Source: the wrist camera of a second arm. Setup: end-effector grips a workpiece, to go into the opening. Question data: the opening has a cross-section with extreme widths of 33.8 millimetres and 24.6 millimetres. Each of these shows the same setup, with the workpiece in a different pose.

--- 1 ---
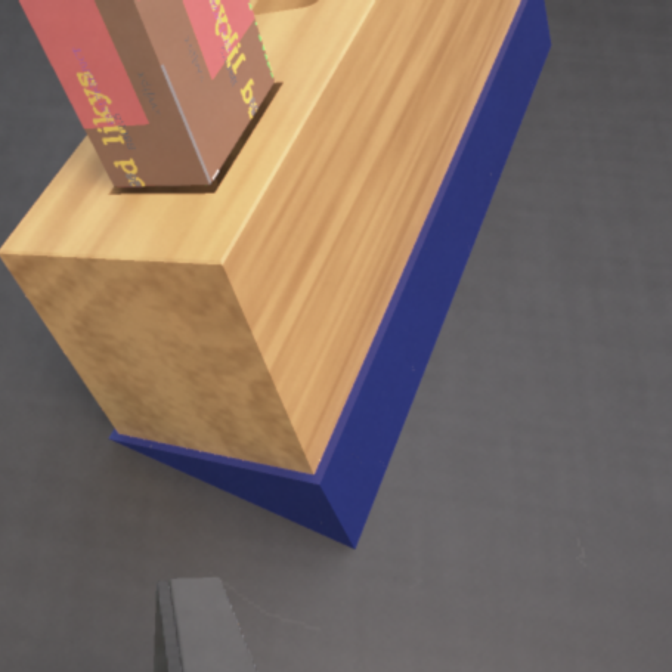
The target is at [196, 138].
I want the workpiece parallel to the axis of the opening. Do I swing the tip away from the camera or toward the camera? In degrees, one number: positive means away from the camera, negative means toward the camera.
0.0
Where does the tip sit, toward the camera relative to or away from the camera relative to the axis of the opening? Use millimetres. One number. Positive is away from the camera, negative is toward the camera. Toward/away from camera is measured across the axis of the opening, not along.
0.0
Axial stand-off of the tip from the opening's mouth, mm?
0.2 mm

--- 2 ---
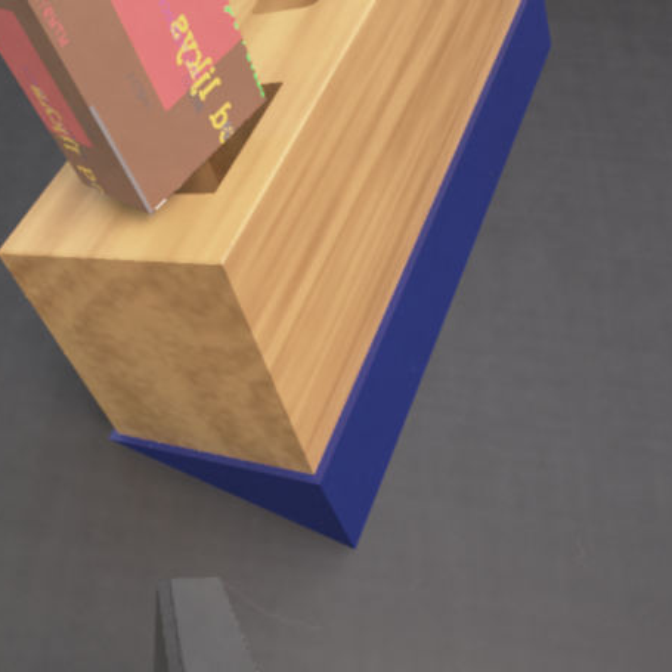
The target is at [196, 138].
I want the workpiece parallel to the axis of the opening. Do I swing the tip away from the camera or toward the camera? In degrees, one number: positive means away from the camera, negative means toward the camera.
-4.3
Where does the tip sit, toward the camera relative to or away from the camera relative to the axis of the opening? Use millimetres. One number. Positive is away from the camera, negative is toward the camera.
-5.5
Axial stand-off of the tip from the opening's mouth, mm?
3.5 mm

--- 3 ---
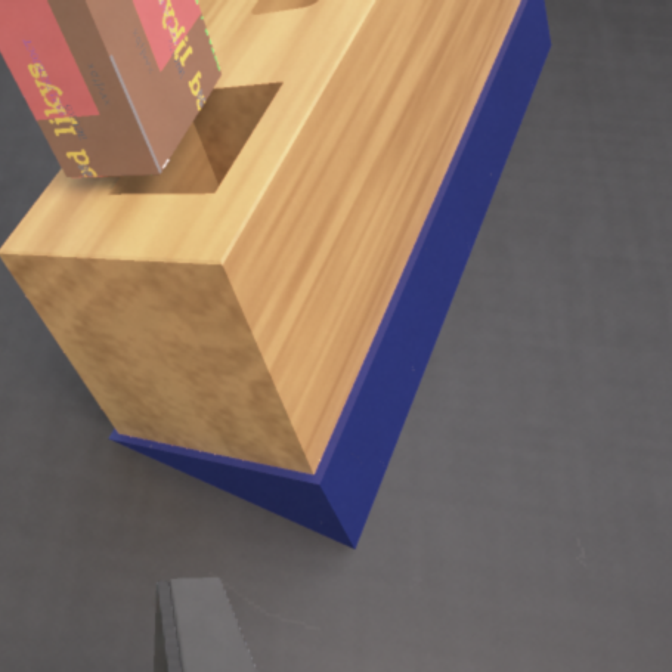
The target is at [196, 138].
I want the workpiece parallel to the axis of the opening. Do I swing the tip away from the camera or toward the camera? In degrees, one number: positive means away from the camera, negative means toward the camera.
-0.8
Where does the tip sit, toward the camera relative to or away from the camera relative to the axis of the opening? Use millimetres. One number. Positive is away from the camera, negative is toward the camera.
5.9
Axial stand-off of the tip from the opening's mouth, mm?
3.3 mm

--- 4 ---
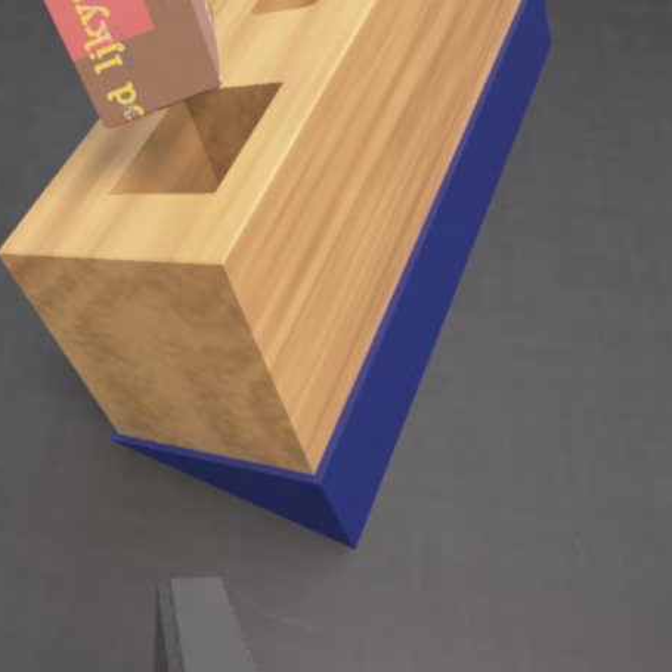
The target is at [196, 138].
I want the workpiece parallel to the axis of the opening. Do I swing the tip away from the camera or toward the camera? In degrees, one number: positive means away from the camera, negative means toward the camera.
1.4
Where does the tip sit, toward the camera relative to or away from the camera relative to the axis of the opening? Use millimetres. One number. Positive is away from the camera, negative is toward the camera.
4.0
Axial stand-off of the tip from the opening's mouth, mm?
13.7 mm

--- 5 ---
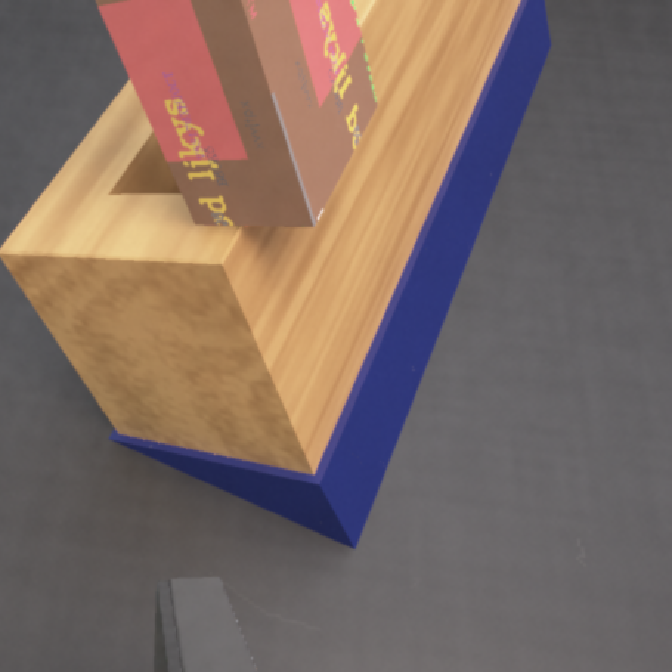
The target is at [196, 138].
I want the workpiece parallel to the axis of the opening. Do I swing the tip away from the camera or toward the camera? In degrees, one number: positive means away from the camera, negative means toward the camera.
0.0
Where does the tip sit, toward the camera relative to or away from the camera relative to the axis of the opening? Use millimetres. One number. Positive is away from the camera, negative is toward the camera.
-22.9
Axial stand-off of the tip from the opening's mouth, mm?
0.2 mm

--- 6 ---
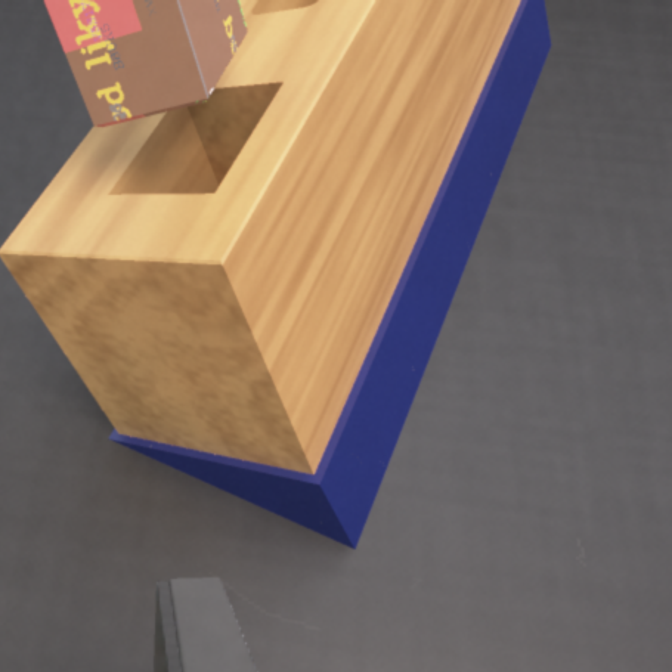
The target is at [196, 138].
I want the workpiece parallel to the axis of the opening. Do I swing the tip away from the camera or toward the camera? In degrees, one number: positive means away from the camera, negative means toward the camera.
9.4
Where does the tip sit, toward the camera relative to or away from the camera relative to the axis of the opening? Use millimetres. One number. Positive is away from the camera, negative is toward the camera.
-0.2
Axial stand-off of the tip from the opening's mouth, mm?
12.8 mm

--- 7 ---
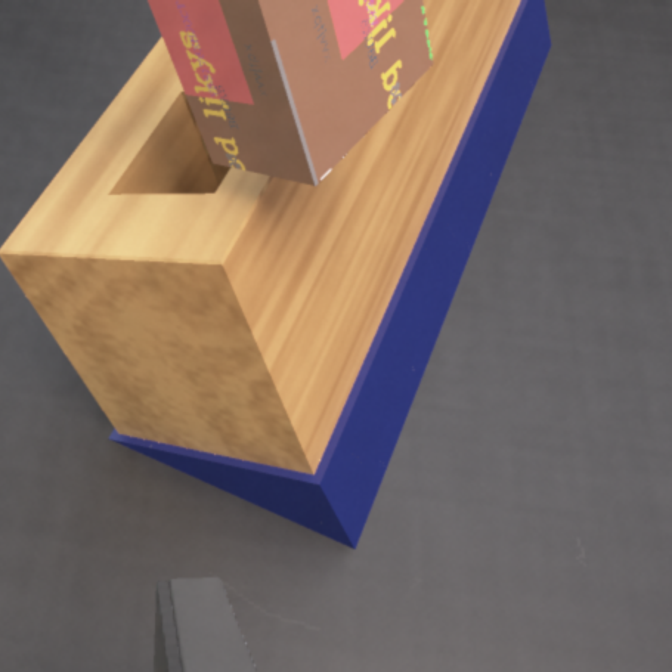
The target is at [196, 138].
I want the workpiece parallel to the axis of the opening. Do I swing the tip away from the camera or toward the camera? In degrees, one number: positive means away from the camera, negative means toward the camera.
0.1
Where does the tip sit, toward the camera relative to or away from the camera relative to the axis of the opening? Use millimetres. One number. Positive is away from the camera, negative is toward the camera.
-22.8
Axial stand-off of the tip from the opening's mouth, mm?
7.1 mm

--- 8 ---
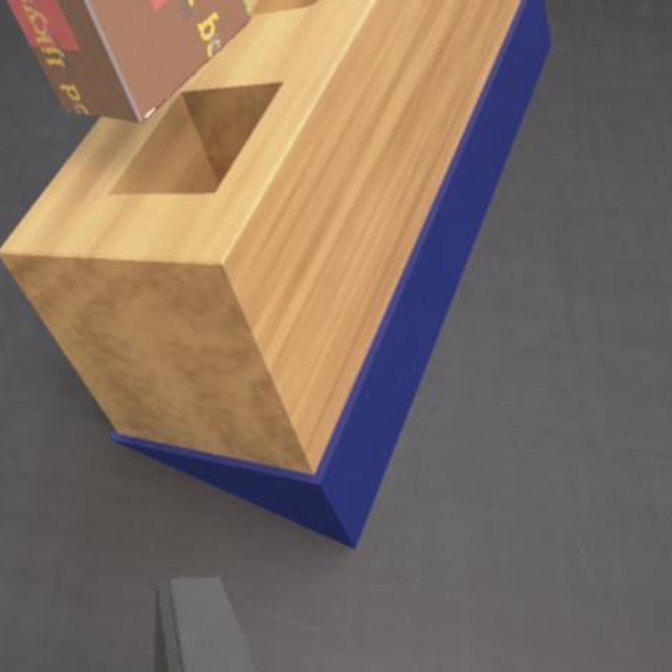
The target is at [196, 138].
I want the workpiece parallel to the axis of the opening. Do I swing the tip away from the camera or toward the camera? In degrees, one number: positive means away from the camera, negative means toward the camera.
0.0
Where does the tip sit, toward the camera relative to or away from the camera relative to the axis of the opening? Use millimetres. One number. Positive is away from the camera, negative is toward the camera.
1.2
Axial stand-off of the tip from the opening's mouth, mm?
15.9 mm
